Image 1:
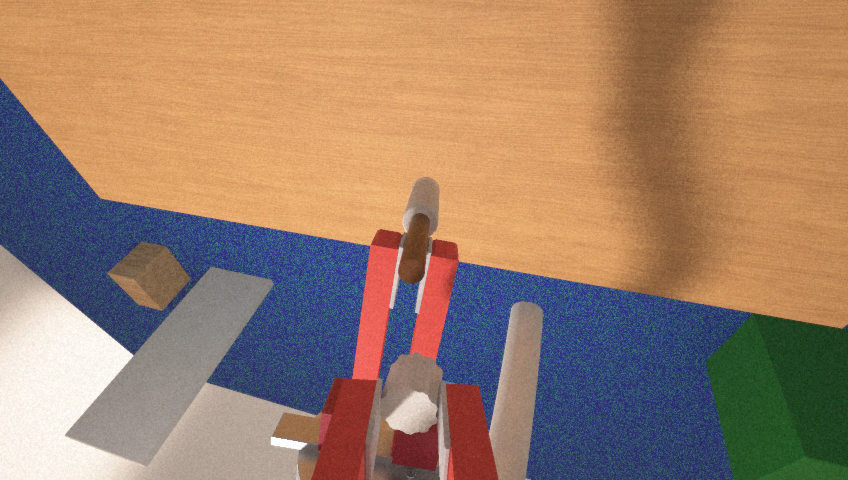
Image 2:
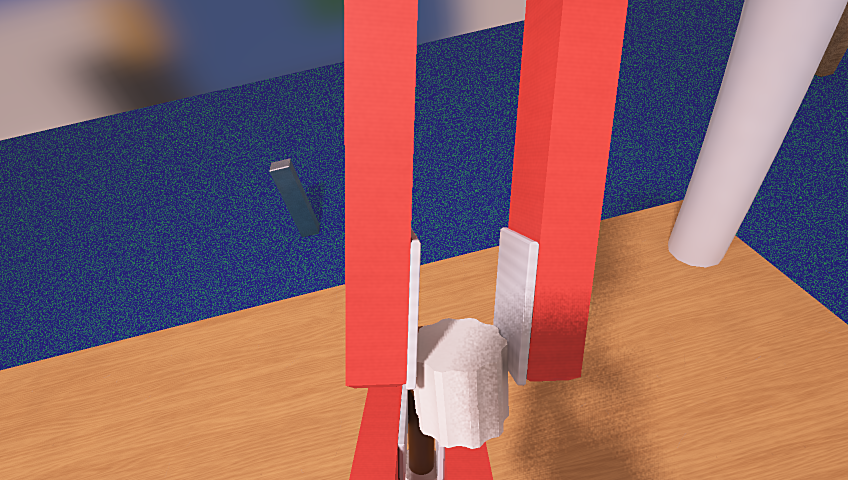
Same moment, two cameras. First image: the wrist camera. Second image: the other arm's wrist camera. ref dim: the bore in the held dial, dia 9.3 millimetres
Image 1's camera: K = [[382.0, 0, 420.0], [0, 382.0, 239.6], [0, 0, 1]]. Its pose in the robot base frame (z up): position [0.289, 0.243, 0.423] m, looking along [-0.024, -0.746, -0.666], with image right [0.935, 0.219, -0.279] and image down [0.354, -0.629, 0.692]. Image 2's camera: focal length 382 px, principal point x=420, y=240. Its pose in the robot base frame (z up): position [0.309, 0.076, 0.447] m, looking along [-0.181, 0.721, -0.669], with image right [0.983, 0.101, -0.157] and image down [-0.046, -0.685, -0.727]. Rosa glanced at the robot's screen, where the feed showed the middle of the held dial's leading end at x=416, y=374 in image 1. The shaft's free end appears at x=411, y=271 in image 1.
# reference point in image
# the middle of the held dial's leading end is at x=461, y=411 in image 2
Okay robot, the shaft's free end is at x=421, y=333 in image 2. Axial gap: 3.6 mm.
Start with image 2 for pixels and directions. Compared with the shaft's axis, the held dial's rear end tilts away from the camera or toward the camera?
toward
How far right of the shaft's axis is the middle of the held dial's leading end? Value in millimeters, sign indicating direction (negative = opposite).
10.4
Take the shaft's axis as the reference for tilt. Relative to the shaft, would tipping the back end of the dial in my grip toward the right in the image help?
Yes
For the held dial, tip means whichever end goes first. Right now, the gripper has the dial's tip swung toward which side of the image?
Right
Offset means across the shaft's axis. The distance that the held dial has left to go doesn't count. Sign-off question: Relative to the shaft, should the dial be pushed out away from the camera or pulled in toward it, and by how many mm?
Out away from the camera, 37.7 mm
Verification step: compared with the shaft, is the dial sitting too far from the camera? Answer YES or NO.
NO
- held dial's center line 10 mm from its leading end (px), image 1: x=411, y=395
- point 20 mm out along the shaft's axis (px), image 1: x=405, y=303
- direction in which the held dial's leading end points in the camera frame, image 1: [0.15, -0.37, 0.92]
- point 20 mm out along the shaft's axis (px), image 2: x=422, y=273
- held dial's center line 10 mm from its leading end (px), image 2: x=459, y=371
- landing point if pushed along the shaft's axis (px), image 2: x=461, y=425
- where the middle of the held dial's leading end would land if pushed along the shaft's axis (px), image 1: x=417, y=367
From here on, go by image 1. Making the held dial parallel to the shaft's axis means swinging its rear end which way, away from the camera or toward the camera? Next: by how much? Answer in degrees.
1.1° toward
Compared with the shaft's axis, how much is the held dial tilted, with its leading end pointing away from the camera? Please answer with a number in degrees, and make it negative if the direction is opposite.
-1.1
